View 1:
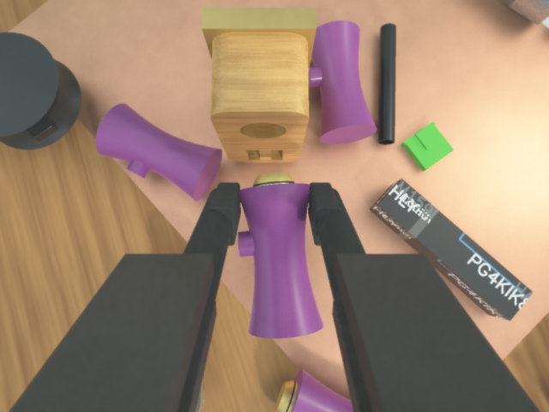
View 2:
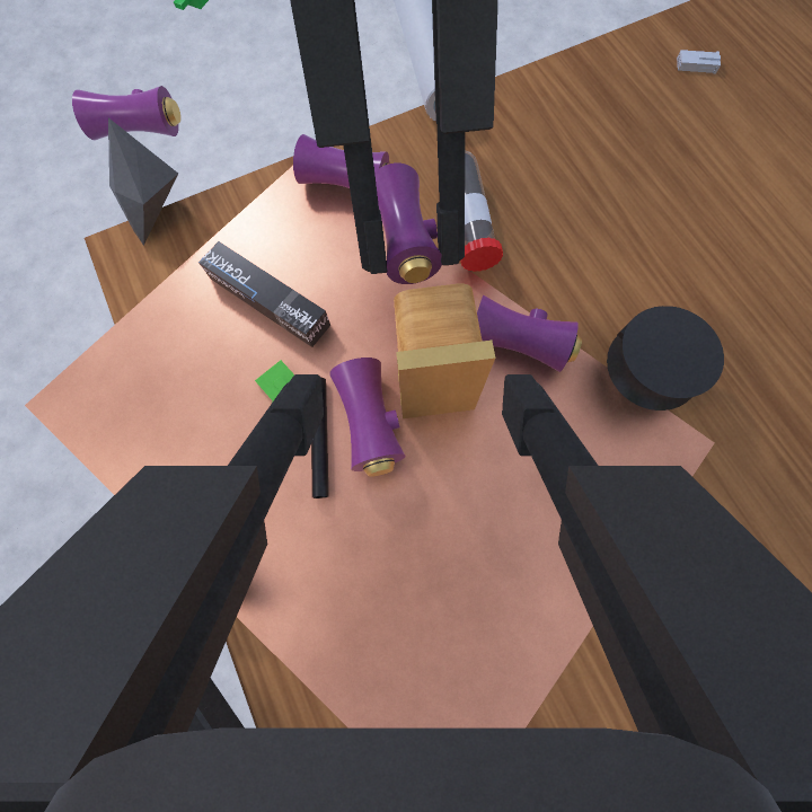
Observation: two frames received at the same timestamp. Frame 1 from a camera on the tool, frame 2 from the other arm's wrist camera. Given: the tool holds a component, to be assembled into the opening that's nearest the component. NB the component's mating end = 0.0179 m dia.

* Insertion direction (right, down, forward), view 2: [0.13, 0.95, -0.30]
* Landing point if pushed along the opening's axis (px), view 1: (272, 130)
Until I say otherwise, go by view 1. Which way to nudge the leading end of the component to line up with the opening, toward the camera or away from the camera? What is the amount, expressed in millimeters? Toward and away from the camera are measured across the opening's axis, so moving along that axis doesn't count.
1.5 mm away
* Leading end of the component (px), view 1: (272, 175)
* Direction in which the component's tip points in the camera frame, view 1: [-0.09, -0.99, 0.07]
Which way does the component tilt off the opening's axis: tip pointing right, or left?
Left
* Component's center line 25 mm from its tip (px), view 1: (277, 233)
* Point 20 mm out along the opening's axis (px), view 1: (263, 175)
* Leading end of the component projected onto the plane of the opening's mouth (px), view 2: (422, 308)
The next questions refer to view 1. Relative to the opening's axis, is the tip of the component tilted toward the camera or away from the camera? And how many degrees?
3.8 degrees toward
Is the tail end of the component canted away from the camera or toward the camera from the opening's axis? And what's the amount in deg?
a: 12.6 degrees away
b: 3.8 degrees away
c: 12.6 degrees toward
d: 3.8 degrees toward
b
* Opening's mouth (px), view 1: (263, 131)
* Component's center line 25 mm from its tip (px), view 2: (407, 238)
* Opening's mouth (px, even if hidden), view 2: (430, 308)
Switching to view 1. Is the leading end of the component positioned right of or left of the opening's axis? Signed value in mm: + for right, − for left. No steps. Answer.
4.2
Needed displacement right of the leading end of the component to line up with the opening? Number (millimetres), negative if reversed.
-4.2
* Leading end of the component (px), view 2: (417, 275)
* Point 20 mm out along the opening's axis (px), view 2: (425, 275)
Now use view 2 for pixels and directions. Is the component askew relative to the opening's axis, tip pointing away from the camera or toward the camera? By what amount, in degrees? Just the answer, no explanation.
3.4 degrees toward
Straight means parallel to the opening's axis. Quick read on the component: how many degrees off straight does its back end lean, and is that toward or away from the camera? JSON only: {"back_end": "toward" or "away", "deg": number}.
{"back_end": "away", "deg": 3.4}
